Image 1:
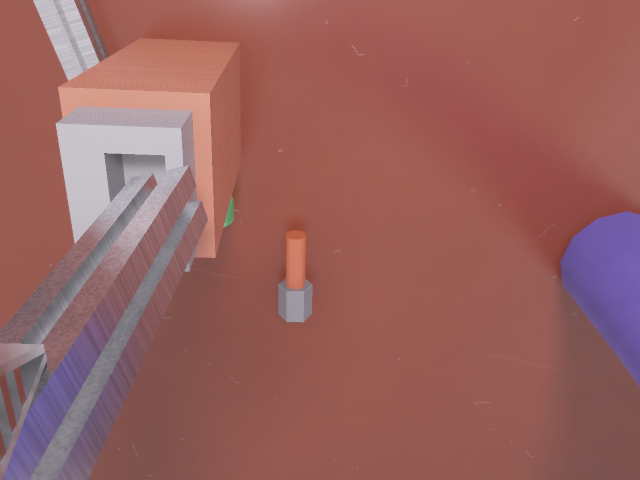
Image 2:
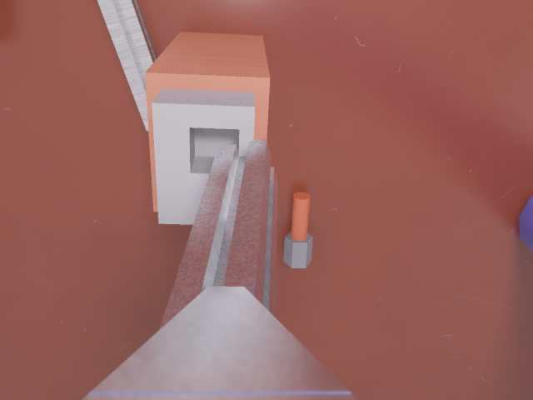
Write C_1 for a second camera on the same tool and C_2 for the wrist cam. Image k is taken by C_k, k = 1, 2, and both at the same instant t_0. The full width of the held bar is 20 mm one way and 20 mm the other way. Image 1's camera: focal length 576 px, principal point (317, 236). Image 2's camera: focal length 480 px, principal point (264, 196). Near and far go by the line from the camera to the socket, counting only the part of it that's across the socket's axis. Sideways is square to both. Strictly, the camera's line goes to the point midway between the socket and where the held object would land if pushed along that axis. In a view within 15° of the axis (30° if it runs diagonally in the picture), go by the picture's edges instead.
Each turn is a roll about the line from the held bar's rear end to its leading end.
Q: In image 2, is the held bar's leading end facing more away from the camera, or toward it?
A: Away
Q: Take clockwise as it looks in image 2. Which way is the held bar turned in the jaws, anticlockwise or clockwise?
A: Anticlockwise
